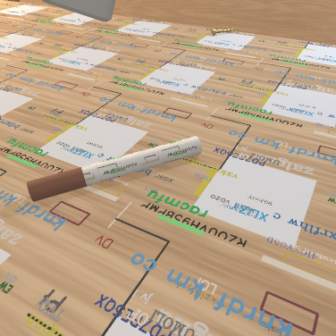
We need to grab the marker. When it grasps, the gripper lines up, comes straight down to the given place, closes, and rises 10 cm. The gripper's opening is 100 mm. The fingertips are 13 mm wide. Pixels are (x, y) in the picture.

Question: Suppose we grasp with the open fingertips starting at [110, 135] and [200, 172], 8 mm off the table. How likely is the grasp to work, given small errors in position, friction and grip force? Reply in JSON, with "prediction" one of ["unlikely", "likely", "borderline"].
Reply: {"prediction": "borderline"}
